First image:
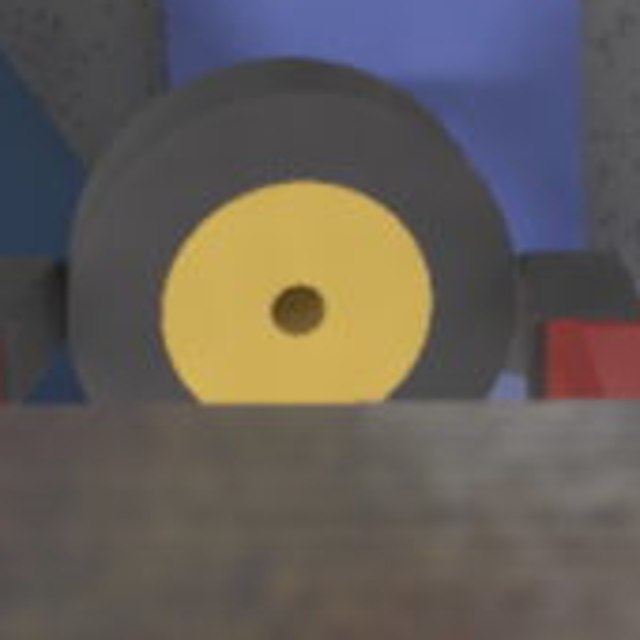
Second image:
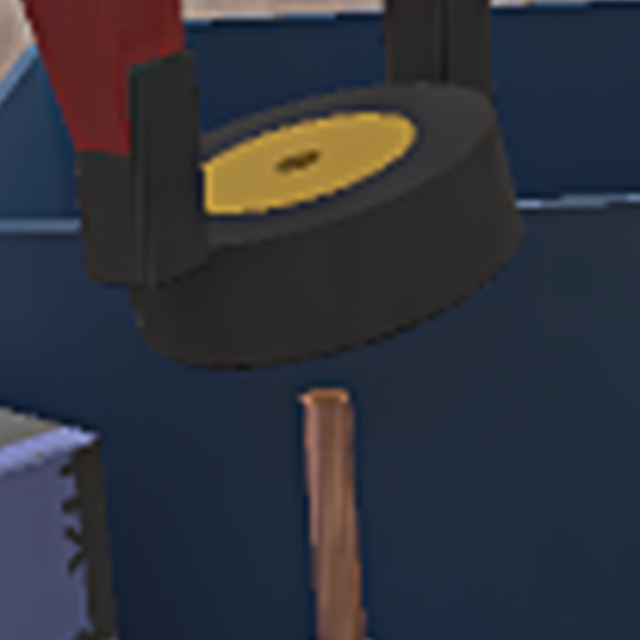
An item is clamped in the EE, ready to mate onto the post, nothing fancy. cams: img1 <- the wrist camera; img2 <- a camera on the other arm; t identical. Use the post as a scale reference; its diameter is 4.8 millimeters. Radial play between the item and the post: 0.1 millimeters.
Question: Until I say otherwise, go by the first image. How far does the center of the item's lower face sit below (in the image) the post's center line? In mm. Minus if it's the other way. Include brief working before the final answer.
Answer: Leading end at (282, 257), post at (353, 205)
Gap along the axis ≈ 9.8 mm
Pushed straight on, it lands at (291, 234)
Its miss has a component of 29.3 px toward the bottom of the picture
Scale that way ≈ 9.33 px/mm
Offset = 29.3 / 9.33 = 3.1 mm
=> 3.1
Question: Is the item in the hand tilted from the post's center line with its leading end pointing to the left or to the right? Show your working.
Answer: Leading end at (282, 257)
10 mm back along its center line: (294, 296)
If it were straight, that would be at (272, 285)
The difference has a component of 21.0 px to the right
At about 10.74 px/mm, that's 21.0 / 10.74 = 2.0 mm
Its rear end leans asin(2.0 / 10) = 12° that way, so its leading end points to the left
=> left
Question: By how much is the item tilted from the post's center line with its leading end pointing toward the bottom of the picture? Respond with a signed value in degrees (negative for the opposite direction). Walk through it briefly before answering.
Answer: Leading end at (282, 257)
10 mm back along its center line: (294, 296)
If it were straight, that would be at (272, 285)
The difference has a component of 11.8 px toward the bottom of the picture
At about 10.4 px/mm, that's 11.8 / 10.4 = 1.1 mm
Its rear end leans asin(1.1 / 10) = 6° that way, so its leading end points toward the top of the picture
=> -6
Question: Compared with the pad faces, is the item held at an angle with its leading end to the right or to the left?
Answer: left
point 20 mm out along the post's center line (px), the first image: (343, 253)
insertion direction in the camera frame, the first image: [0.01, -0.18, 0.98]
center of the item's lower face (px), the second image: (332, 281)
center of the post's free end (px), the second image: (325, 393)
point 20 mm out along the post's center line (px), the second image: (313, 202)
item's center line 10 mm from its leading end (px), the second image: (306, 192)
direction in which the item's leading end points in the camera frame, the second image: [0.26, 0.87, 0.43]
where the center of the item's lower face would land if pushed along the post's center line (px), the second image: (337, 371)
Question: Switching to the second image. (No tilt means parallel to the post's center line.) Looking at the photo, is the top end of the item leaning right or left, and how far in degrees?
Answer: Left, 12°
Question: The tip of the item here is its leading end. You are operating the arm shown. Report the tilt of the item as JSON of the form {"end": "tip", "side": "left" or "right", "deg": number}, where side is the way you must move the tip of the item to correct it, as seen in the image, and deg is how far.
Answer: {"end": "tip", "side": "left", "deg": 12}
